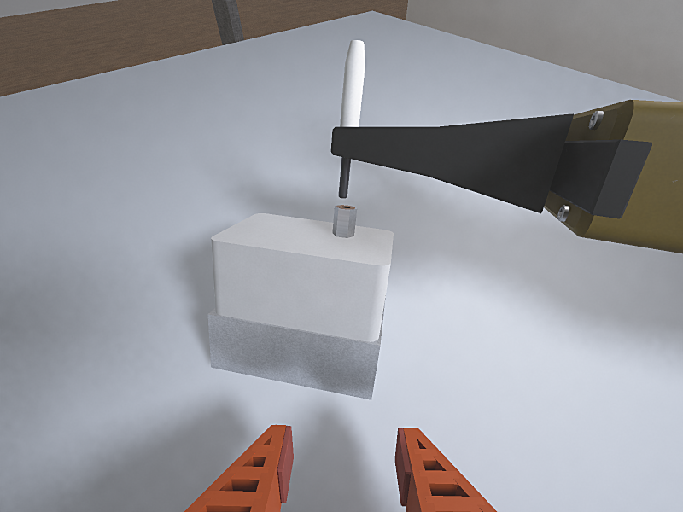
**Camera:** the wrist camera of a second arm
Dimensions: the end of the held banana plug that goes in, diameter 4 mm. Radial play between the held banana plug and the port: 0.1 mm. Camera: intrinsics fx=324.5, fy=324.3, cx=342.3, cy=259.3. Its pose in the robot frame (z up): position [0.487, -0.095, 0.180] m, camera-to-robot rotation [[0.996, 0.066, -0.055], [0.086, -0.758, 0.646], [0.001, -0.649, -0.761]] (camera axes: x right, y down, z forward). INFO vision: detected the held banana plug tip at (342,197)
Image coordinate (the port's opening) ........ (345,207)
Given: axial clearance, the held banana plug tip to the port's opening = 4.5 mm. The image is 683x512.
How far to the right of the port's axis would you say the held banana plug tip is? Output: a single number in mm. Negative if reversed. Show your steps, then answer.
Tip at (342,197), port at (345,207)
Gap along the axis ≈ 4.5 mm
Pushed straight in, it lands at (341,207)
Its miss has a component of 4.0 px to the left
Scale that way ≈ 2.23 px/mm
Offset = 4.0 / 2.23 = 1.8 mm
Answer: -1.8
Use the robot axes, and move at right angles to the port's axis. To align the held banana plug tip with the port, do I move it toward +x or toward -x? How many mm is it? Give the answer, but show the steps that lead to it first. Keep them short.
Move to the right ≈ 1.8 mm, along [1.00, 0.02, -0.07]
Move further from the camera ≈ 2.1 mm, along [-0.05, 0.88, -0.47]
x: 1.8 × 1.0 + 2.1 × -0.05 = 1.7 mm
Answer: +x, 1.7 mm
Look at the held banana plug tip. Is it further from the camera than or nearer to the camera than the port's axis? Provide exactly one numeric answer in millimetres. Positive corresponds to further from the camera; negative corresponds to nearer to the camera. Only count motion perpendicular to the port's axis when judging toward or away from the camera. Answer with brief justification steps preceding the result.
Tip at (342,197), port at (345,207)
Gap along the axis ≈ 4.5 mm
Pushed straight in, it lands at (341,207)
Its miss has a component of 1.0 px nearer to the camera
Scale that way ≈ 0.49 px/mm
Offset = 1.0 / 0.49 = 2.0 mm
Answer: -2.0
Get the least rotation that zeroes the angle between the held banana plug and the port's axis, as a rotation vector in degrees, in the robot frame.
[0, 0, 0]
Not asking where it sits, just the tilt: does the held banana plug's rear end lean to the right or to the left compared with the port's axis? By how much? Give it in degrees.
0°
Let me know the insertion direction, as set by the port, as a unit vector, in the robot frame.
[-0.05, -0.47, -0.88]
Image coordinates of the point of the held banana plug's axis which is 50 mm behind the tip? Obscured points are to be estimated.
(354,68)
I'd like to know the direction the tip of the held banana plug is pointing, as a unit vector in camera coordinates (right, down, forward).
[-0.09, 0.93, 0.37]
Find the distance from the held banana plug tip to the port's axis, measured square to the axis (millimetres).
2.8 mm
